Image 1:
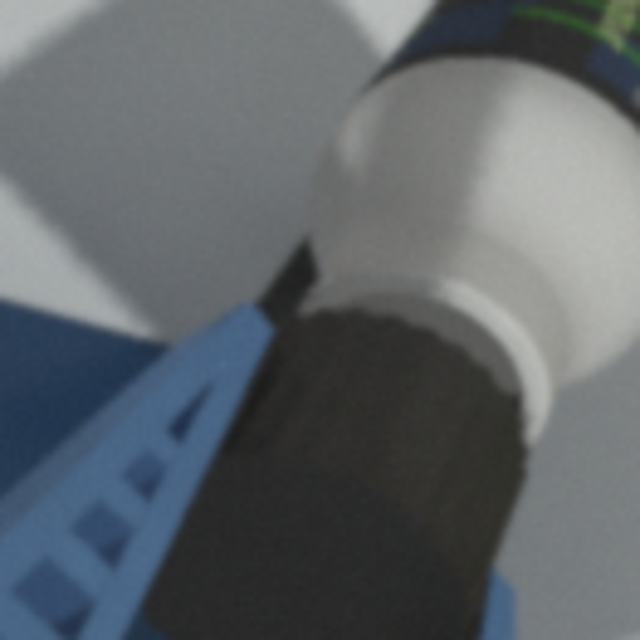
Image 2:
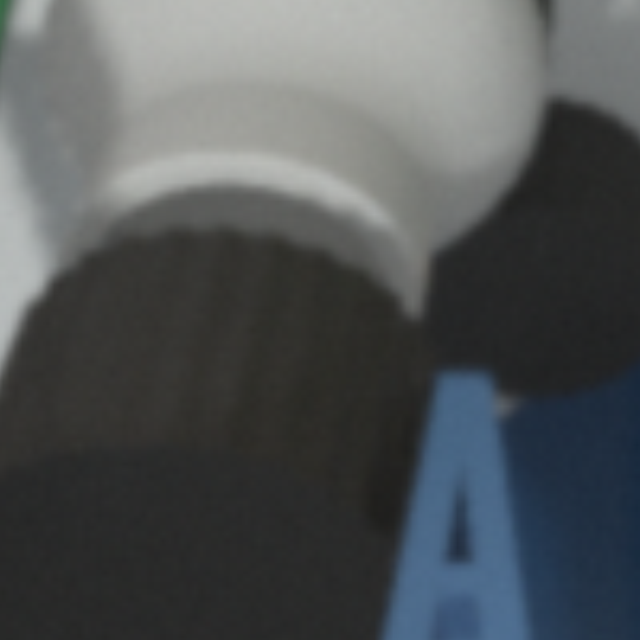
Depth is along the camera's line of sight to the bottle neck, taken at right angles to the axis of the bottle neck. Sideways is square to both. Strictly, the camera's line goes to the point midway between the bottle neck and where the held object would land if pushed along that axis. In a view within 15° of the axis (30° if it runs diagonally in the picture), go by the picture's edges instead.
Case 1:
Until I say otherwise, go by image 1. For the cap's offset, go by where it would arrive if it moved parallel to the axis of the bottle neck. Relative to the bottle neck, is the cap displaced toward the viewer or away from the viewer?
Away from the viewer
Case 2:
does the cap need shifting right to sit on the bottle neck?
yes
